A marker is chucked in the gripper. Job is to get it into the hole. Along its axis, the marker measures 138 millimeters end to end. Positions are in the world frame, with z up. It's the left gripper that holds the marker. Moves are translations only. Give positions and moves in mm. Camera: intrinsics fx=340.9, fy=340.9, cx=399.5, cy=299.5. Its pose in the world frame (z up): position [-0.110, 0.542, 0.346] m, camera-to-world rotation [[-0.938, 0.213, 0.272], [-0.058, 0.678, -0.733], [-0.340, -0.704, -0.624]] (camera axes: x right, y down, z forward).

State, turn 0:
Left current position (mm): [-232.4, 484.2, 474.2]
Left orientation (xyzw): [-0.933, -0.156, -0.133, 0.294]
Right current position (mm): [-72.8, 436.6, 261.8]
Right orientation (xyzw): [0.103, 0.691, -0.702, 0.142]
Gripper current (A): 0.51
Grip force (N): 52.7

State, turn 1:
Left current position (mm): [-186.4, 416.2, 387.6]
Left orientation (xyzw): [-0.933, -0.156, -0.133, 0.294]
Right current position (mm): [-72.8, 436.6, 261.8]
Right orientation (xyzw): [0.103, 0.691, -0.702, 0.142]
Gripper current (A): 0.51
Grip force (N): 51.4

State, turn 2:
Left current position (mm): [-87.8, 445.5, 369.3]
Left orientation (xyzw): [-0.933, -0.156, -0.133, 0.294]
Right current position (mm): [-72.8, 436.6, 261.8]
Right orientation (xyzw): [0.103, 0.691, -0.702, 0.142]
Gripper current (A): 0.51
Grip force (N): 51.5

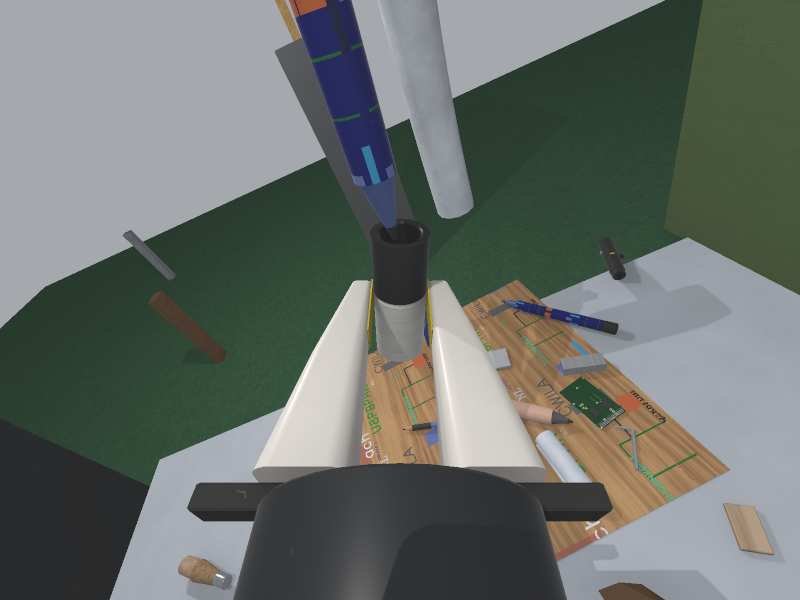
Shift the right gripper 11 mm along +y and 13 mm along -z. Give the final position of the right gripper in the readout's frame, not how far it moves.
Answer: [-72.8, 447.6, 248.8]
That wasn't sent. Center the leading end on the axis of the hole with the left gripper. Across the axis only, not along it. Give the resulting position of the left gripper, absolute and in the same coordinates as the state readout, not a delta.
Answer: [-88.8, 437.1, 368.5]
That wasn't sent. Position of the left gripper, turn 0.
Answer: [-232.4, 484.2, 474.2]
